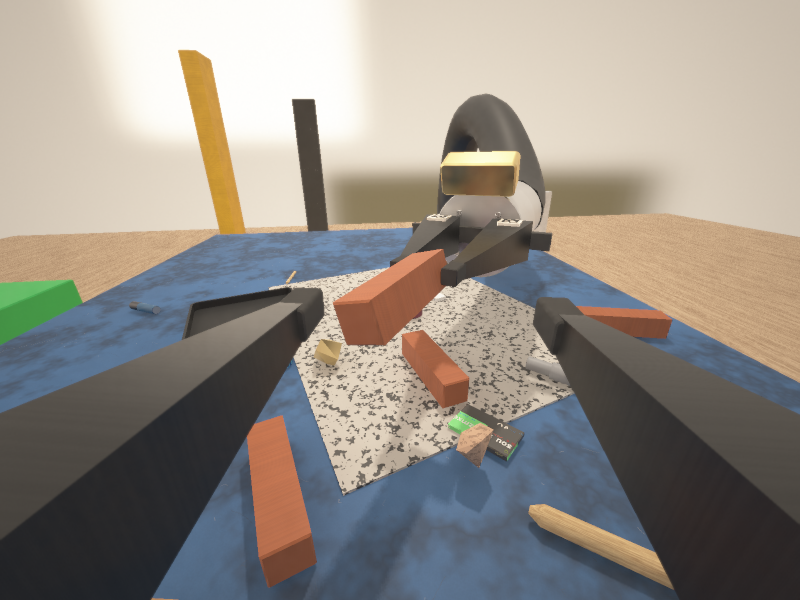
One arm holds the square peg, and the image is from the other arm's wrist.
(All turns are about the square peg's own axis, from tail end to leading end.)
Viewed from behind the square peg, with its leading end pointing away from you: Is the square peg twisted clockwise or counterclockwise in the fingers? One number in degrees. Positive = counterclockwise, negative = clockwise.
-14.5

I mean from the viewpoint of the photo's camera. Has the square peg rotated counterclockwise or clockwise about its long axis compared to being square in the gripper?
counterclockwise
